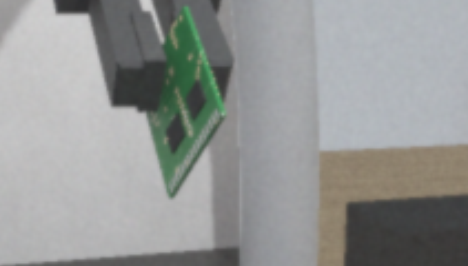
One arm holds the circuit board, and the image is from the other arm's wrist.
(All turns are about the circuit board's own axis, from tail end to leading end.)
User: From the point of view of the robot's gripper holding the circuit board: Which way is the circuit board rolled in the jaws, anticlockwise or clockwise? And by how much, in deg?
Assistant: 17.3° anticlockwise
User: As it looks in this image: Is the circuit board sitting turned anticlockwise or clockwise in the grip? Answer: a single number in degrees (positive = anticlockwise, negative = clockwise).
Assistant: -17.3
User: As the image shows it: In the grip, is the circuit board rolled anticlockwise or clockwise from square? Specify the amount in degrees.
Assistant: 17.3° clockwise
